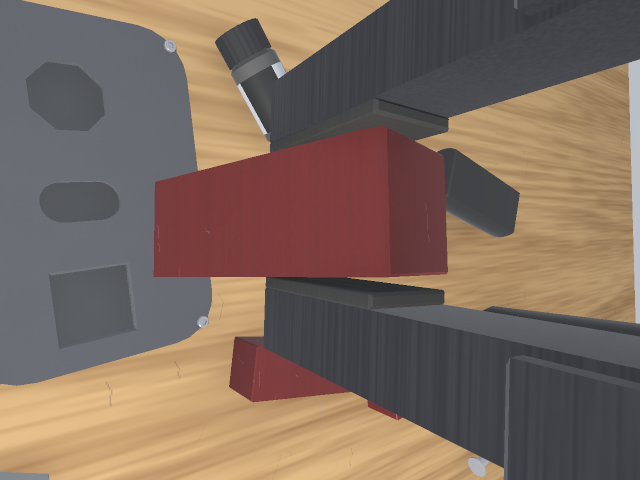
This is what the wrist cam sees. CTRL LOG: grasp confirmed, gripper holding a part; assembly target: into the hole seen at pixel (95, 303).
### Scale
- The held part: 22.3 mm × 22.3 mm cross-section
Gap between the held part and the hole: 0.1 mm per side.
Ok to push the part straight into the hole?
Not yet. Tilt the part's tail end 3 degrees down in the image and 10 degrees toward the camera, pivoting on its tip. Roll it 9 degrees counterclockwise, as seen from its tail end. Move the part 23.1 mm down in the image and 7.0 mm toward the camera. Then guide it straight in.

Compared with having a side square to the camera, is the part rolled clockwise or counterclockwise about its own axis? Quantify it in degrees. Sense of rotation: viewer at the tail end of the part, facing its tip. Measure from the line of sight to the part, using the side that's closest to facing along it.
clockwise, 9 degrees

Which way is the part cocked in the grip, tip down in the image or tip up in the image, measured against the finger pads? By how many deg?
down, 4 degrees

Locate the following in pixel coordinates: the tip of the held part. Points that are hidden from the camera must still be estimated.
(193, 232)

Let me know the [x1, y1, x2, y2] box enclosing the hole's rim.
[51, 264, 135, 346]

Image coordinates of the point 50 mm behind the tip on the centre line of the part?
(357, 214)

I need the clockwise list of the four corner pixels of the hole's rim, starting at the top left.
(51, 275), (127, 264), (135, 328), (61, 346)

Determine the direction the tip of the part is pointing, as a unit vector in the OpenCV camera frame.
[-0.78, 0.05, 0.62]

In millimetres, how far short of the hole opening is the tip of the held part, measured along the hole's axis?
Can't tell exactly when looking along the axis: roughly 47 to 64 mm. A look from the side would settle it.

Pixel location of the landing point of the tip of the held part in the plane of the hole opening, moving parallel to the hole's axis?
(128, 237)

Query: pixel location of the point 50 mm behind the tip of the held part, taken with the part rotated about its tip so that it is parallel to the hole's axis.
(324, 220)

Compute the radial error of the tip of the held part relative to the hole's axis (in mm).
24.1 mm
